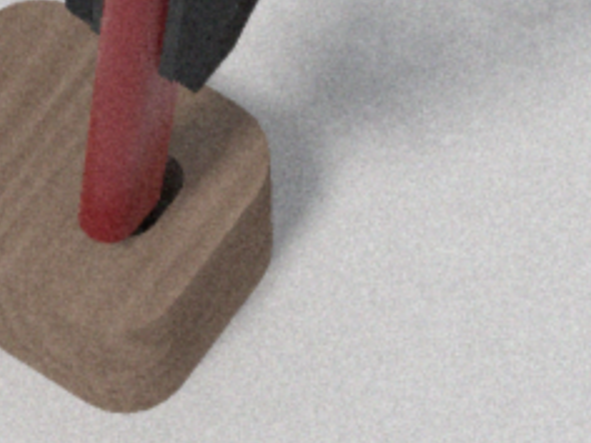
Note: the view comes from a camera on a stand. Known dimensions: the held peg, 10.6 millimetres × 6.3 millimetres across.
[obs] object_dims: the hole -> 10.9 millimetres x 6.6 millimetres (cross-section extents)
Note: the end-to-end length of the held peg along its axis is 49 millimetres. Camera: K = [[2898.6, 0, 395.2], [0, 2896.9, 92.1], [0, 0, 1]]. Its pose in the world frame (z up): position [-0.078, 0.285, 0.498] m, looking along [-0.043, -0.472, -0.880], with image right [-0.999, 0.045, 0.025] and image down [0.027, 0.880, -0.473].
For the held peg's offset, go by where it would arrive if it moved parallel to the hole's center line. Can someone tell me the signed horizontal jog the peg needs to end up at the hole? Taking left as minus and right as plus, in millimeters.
+2.5 mm
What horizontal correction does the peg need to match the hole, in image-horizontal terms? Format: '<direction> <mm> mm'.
right 2.5 mm
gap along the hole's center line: 3.0 mm
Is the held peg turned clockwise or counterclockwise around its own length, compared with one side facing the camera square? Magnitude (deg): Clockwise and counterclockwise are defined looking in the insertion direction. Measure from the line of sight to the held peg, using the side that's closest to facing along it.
clockwise, 28°
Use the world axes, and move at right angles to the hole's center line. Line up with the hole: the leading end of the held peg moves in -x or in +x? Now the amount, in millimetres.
-x, 2.2 mm
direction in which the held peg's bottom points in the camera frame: [-0.15, 0.50, 0.85]
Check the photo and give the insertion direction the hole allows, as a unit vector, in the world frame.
[0.00, 0.00, -1.00]
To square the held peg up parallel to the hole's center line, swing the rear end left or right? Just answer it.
left
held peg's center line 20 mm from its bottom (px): [133, 110]
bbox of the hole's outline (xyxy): [99, 151, 184, 236]
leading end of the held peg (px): [119, 202]
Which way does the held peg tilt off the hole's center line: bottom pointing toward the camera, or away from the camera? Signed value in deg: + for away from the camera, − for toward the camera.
-1
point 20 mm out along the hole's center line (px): [131, 106]
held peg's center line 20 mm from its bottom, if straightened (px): [108, 115]
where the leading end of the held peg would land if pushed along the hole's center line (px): [121, 215]
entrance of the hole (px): [141, 193]
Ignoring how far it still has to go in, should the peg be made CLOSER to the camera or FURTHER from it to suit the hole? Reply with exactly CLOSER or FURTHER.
FURTHER
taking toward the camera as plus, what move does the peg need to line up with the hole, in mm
-2.2 mm
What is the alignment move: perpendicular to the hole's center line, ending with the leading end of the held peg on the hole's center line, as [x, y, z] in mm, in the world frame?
[-2.2, -2.5, 0.0]
